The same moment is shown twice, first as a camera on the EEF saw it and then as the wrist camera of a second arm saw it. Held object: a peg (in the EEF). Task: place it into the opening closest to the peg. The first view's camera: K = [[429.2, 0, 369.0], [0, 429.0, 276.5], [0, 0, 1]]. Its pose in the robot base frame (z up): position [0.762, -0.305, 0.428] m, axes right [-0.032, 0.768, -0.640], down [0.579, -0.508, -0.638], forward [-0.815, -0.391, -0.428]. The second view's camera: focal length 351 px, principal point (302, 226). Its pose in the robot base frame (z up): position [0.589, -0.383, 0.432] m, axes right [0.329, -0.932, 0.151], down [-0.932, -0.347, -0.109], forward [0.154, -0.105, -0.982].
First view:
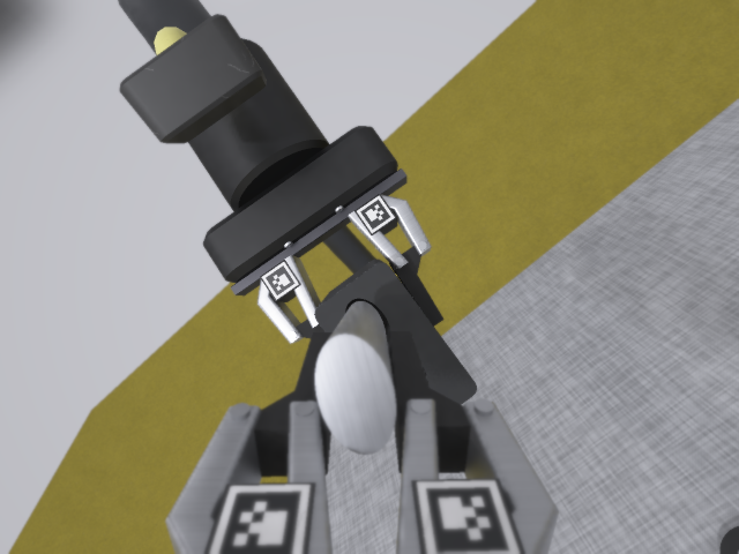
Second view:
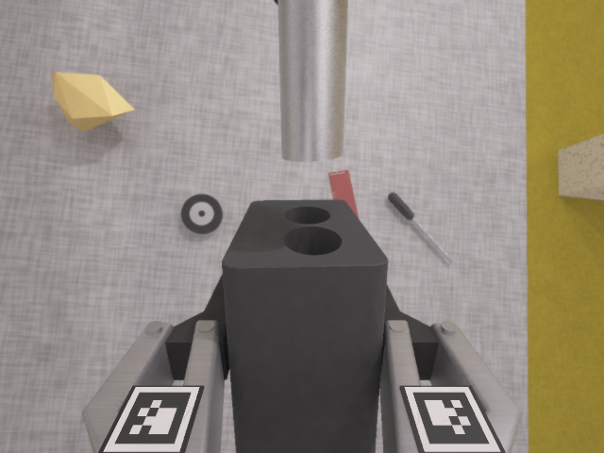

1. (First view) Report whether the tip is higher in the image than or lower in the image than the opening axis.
higher
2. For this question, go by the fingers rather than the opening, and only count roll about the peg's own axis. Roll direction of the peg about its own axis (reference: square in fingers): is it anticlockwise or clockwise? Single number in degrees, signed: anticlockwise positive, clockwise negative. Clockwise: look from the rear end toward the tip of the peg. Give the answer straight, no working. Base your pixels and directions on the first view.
14.9
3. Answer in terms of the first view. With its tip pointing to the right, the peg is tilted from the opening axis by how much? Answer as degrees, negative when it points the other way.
1.6
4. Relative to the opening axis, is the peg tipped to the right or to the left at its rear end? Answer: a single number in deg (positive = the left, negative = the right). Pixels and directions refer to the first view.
1.6
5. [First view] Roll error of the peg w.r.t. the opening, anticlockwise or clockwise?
clockwise
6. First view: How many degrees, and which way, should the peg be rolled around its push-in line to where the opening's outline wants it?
21.0° counterclockwise.
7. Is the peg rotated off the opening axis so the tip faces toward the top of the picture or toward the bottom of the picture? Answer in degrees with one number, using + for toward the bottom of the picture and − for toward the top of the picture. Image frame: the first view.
2.4
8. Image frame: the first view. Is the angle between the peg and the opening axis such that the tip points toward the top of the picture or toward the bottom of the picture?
down
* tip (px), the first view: (365, 331)
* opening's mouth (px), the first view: (368, 324)
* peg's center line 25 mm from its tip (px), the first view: (364, 341)
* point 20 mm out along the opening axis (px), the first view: (368, 332)
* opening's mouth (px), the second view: (312, 239)
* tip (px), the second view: (313, 154)
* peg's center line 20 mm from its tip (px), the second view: (313, 79)
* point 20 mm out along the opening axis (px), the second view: (312, 175)
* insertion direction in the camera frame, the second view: [0.01, 0.96, 0.28]
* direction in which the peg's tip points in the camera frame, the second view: [0.01, 0.94, 0.33]
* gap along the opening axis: 26 mm
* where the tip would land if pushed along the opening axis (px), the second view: (313, 241)
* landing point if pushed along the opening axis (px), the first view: (365, 321)
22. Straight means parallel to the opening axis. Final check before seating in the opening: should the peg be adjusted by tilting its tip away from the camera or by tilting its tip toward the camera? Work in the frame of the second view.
It should be adjusted by tilting its tip 2.9° toward the camera.
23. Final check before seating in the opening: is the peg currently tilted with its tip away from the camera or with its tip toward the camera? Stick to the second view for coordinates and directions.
It is tilted with its tip 2.9° away from the camera.
